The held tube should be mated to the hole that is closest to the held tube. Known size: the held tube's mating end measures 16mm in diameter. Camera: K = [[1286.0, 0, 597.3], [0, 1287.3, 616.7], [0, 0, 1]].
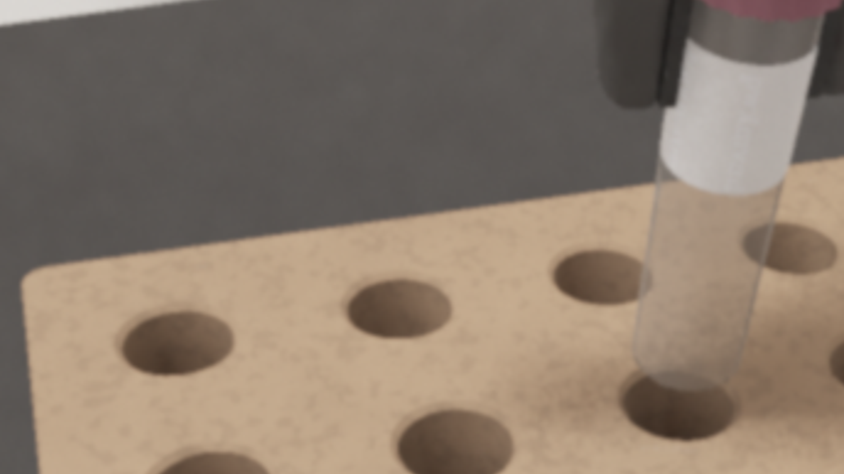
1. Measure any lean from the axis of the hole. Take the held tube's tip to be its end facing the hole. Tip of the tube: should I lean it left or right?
Right.

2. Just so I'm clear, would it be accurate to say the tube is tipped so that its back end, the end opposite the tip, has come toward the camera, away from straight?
Yes

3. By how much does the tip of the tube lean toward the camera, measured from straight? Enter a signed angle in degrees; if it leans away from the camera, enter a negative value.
-5°

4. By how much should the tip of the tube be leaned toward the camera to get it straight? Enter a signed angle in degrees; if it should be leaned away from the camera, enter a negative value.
5°
